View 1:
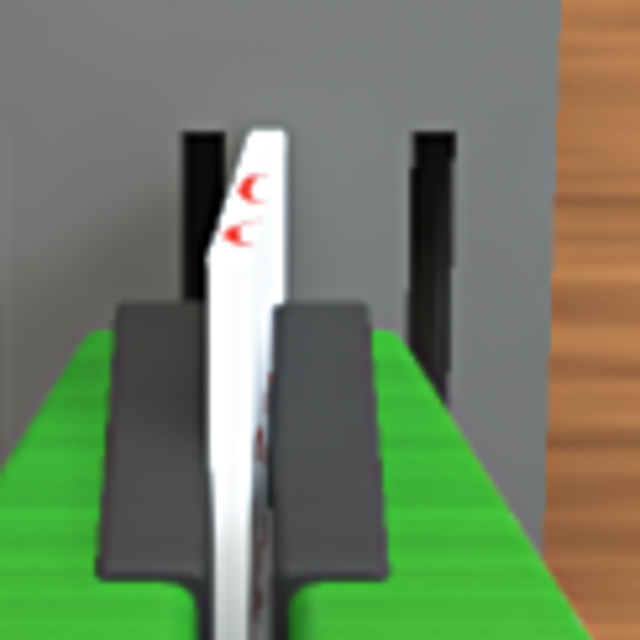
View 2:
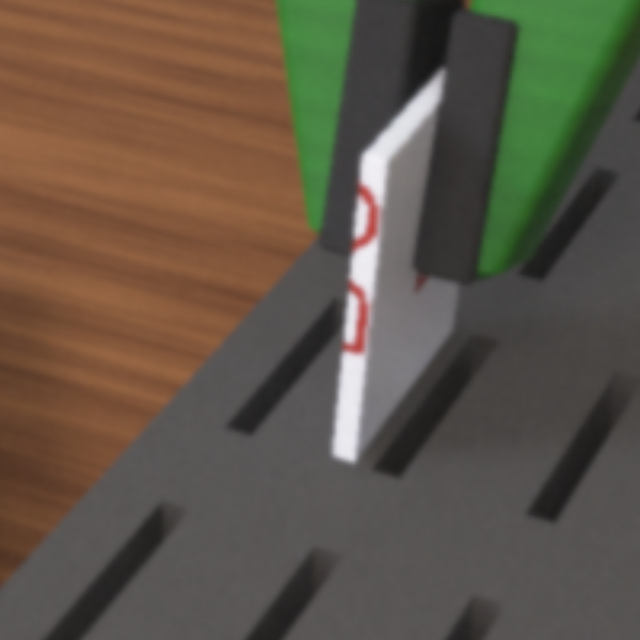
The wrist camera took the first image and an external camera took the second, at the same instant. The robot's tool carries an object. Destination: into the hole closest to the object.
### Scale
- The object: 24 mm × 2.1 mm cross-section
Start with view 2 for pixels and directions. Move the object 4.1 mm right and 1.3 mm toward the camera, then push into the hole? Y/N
No. Tilt the object's rear end 4° left, pivoting on its leading end. Then make that move, and push it straight in.
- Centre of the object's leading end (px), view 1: (268, 309)
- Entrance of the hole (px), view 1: (203, 312)
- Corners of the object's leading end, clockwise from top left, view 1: (252, 132), (284, 132), (283, 482), (252, 481)
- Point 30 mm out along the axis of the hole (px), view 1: (194, 472)
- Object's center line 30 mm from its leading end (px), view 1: (233, 467)
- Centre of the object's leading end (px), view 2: (395, 391)
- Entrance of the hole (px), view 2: (437, 403)
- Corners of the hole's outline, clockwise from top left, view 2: (472, 333), (499, 340), (399, 478), (370, 470)
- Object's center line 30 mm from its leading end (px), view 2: (428, 116)
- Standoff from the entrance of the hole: 0.2 mm
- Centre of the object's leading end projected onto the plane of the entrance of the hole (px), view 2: (395, 393)
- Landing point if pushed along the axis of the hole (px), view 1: (268, 308)
